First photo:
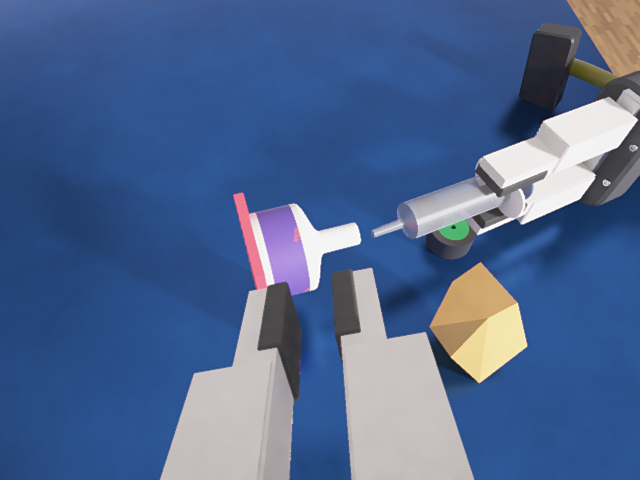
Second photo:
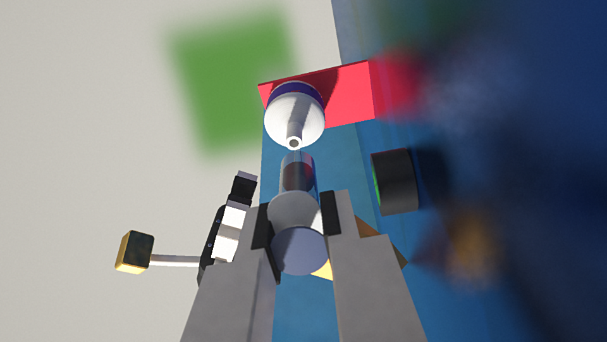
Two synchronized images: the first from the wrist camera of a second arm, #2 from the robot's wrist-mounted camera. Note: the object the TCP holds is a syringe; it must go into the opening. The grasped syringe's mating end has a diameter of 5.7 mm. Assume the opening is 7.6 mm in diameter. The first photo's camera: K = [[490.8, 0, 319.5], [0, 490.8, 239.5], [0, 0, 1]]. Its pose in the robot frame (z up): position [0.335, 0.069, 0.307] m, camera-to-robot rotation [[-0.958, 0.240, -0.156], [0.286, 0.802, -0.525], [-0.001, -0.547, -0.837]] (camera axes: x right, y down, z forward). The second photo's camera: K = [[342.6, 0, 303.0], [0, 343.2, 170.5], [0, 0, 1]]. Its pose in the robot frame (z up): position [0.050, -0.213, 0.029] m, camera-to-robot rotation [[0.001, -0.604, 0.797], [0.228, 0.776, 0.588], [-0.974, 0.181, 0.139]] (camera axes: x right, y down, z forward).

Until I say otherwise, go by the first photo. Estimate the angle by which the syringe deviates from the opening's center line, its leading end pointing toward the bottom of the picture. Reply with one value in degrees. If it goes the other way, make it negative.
6

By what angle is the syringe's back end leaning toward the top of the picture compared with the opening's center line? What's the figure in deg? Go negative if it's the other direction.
6

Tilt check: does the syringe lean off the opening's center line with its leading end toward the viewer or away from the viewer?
toward

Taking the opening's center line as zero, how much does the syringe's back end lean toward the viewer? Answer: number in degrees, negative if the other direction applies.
-7
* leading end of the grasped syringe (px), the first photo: x=372, y=233
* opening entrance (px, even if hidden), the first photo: x=356, y=233
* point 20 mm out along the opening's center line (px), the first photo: x=388, y=225
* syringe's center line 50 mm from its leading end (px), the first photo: x=442, y=207
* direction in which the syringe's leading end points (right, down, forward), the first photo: [-0.90, 0.33, -0.28]
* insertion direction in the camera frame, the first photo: [-0.96, 0.24, -0.16]
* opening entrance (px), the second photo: x=293, y=143
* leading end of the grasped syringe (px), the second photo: x=297, y=151
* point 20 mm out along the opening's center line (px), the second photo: x=293, y=158
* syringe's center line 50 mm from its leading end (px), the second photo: x=298, y=186
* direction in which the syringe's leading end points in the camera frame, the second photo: [-0.02, -0.47, 0.88]
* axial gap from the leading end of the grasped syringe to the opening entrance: 0.96 cm
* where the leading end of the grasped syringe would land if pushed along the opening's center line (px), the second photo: x=297, y=144
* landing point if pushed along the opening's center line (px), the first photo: x=357, y=237

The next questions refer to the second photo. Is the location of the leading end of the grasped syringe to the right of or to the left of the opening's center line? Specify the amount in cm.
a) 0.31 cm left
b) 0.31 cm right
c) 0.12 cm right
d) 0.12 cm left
b

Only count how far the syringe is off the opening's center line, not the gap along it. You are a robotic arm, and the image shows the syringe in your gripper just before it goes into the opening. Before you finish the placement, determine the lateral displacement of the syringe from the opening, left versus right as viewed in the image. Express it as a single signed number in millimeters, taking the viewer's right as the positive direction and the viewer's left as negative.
+3.1 mm
